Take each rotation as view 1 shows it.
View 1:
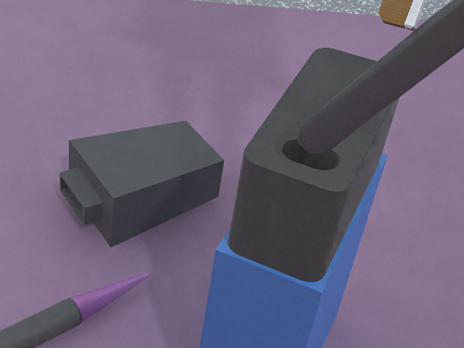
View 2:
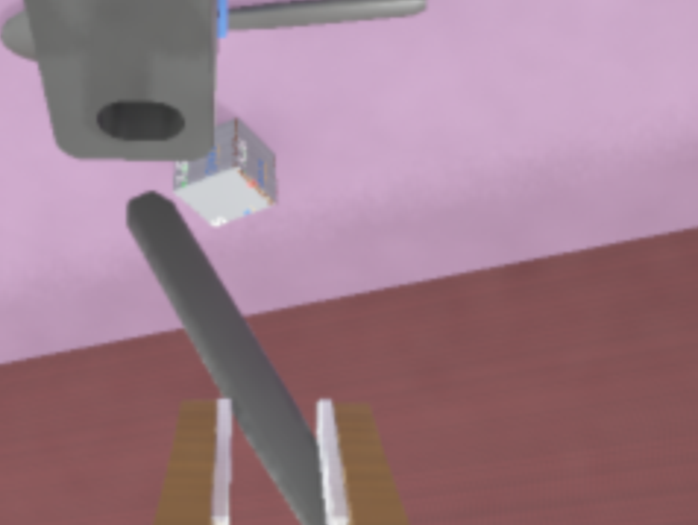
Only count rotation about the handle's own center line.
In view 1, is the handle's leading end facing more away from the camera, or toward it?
away
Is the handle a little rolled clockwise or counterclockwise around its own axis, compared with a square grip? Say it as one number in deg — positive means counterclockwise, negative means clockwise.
-1
